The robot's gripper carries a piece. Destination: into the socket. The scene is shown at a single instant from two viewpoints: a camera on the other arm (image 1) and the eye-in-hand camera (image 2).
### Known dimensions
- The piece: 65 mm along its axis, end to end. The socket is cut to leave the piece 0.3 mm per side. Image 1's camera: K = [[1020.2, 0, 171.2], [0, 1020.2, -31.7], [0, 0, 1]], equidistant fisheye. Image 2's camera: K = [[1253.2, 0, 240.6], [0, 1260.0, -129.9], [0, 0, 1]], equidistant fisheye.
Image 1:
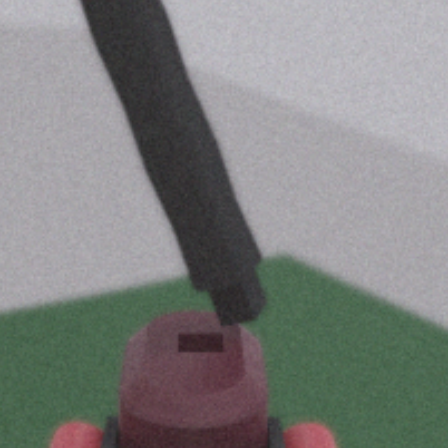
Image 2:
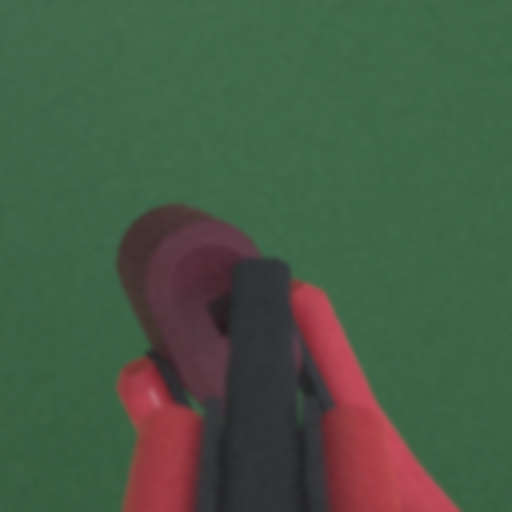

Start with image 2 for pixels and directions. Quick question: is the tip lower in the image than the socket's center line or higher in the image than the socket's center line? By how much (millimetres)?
Higher, 4.5 mm
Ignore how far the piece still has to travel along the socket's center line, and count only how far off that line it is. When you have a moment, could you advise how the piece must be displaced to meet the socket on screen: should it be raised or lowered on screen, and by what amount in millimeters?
Lowered, 4.5 mm
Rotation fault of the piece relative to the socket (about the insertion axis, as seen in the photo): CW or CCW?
CW
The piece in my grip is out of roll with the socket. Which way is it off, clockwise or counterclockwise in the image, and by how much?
Clockwise, by 23°.
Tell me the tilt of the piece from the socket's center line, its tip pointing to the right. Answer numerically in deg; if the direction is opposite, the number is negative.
19
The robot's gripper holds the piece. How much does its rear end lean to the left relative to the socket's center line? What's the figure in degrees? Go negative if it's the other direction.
19
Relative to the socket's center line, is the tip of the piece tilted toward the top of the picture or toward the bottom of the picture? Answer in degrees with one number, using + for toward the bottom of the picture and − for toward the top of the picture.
-9
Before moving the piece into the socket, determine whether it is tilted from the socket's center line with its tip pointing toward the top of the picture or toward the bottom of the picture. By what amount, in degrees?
Up, 9 degrees
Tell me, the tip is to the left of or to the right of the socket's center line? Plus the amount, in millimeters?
Right, 2.9 mm
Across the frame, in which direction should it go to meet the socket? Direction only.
left
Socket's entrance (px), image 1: (200, 342)
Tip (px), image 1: (245, 314)
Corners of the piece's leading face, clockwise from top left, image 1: (234, 308), (268, 302), (256, 321), (222, 327)
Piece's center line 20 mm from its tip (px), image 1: (174, 137)
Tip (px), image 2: (261, 273)
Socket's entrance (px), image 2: (230, 312)
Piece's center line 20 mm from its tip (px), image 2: (261, 345)
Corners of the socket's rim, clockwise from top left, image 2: (205, 304), (240, 285), (256, 319), (221, 338)
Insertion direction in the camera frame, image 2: [-0.31, 0.12, 0.94]
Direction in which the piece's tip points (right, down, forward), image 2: [0.01, -0.03, 1.00]
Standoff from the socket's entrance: 1.8 mm
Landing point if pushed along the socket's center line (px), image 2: (256, 270)
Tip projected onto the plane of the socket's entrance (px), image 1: (245, 330)
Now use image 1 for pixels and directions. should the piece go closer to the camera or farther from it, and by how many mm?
closer to the camera, 3.0 mm
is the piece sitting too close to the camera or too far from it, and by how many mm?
too far from the camera, 3.0 mm
